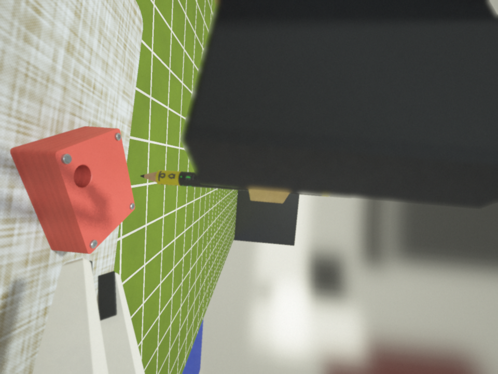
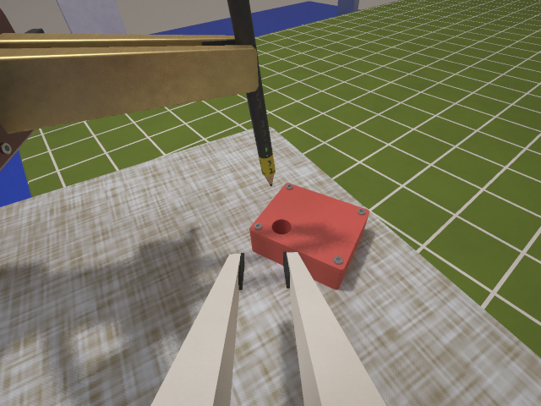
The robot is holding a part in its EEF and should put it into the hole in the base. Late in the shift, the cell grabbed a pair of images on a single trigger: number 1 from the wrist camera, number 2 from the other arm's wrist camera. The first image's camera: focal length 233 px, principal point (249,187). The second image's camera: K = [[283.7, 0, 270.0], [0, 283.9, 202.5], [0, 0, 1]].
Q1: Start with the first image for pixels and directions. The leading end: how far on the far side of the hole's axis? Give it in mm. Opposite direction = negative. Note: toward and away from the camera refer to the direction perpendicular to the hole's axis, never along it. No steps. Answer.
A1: -5.7
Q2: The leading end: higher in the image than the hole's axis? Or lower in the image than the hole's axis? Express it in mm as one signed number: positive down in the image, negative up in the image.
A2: -3.1
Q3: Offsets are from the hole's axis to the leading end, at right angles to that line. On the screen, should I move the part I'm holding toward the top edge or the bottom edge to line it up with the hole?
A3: bottom
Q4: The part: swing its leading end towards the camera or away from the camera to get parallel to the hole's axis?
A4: Towards
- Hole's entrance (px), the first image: (83,176)
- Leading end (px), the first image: (140,176)
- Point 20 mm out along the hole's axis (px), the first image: (114,178)
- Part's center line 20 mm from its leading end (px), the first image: (171,178)
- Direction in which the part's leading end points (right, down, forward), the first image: [-0.99, -0.07, 0.15]
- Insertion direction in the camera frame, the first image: [-1.00, -0.08, 0.05]
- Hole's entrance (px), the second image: (281,226)
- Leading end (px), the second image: (271,186)
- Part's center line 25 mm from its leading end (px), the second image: (265,155)
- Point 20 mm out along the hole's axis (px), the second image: (281,207)
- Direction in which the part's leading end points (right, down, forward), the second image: [0.13, 0.68, 0.73]
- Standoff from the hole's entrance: 40.0 mm
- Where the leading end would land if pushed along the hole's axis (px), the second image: (273,227)
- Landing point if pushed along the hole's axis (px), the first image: (76,170)
